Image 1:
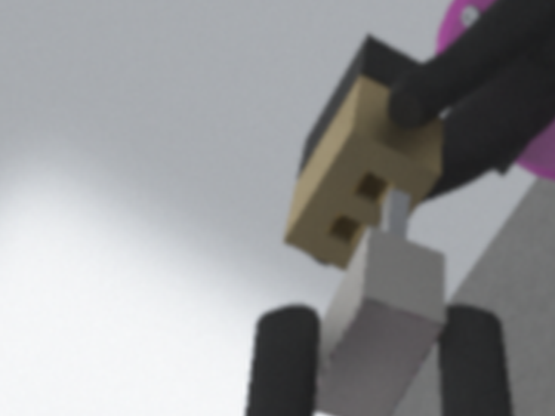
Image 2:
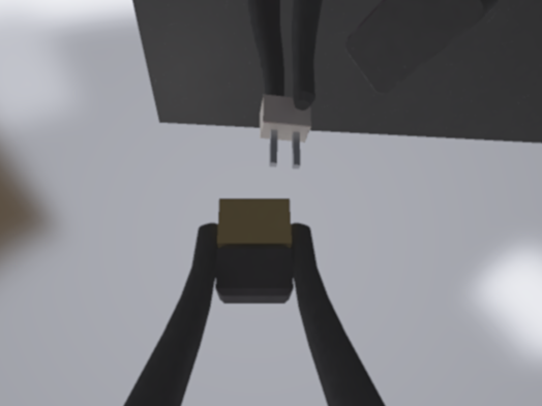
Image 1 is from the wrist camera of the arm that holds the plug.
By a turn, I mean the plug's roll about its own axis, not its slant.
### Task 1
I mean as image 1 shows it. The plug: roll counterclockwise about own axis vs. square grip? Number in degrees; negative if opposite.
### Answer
-23

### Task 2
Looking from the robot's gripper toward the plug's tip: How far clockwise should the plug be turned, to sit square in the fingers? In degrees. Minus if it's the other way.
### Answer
-23

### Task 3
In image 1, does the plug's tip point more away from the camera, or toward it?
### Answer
Away

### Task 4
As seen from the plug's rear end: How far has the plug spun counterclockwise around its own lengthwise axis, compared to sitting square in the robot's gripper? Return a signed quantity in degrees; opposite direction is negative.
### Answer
-23
